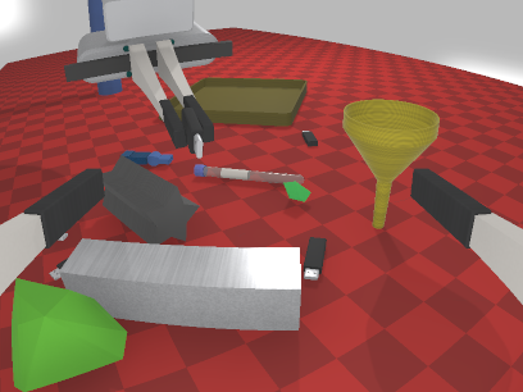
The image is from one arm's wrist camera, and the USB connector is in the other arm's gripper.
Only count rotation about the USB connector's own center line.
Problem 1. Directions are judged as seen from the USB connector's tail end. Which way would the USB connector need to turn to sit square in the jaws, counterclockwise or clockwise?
Clockwise
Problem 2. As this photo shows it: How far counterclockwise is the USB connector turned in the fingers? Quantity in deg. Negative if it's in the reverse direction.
-6.6
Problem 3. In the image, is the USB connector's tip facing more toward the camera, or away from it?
Toward
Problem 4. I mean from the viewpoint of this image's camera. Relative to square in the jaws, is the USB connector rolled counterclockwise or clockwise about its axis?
Clockwise
